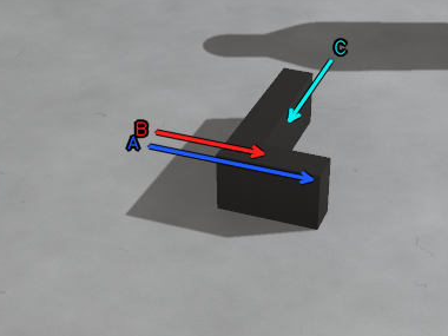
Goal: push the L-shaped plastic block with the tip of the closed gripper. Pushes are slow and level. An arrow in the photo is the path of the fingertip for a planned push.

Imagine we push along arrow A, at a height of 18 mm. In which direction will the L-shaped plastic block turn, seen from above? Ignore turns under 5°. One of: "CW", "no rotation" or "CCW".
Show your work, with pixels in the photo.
The push goes from (150, 146) to (311, 179).
In the photo, it goes mostly right.
The center of mass is at (273, 148). Projected to the push's height, it's at (273, 143).
The push's line passes below the center of mass.
Pushing right, below the center of mass, turns it counterclockwise.
Answer: CCW
